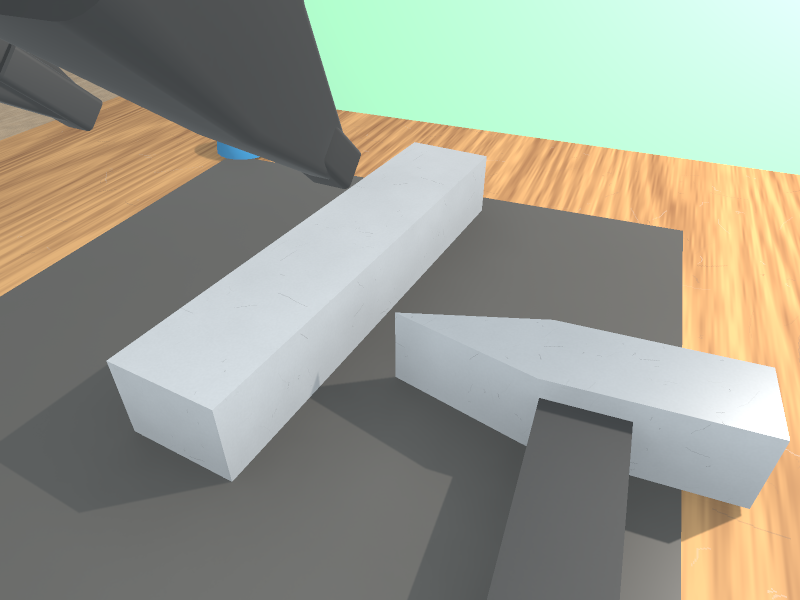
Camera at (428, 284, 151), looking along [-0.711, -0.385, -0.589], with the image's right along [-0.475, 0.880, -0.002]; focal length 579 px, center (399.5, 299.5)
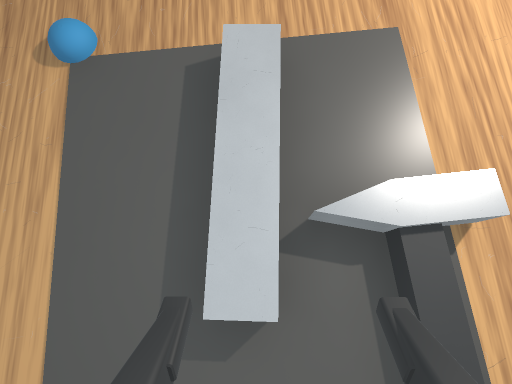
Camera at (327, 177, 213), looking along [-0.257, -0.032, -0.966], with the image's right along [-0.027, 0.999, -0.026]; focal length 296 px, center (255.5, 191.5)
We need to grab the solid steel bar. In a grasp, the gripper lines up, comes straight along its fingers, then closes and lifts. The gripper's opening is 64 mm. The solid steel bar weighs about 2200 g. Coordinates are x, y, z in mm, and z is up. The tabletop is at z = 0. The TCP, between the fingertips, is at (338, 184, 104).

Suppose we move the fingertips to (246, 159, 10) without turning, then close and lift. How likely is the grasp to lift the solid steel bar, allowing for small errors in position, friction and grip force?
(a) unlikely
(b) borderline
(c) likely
b

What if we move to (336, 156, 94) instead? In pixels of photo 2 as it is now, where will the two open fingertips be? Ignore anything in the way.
(126, 294) and (292, 295)

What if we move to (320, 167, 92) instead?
(161, 252) and (320, 252)

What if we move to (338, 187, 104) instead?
(202, 304) and (387, 304)

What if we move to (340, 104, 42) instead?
(75, 292) and (190, 292)

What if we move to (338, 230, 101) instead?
(322, 307) and (508, 307)

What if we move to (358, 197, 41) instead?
(241, 333) and (362, 333)

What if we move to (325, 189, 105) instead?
(209, 267) and (391, 267)
